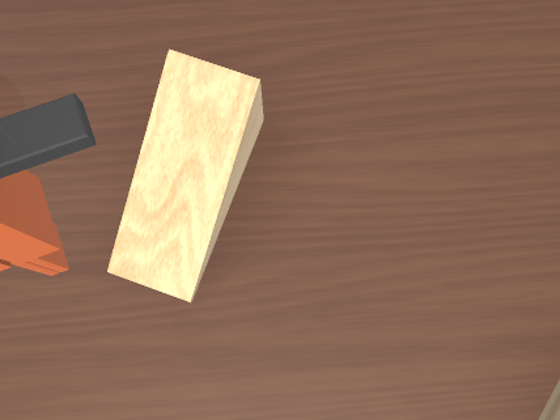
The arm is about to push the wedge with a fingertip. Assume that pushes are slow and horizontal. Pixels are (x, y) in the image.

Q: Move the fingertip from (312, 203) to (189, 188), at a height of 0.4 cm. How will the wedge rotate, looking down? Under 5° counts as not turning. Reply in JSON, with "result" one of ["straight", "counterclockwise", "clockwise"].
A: {"result": "clockwise"}

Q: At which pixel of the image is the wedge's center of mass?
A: (194, 158)

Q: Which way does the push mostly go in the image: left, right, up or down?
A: left
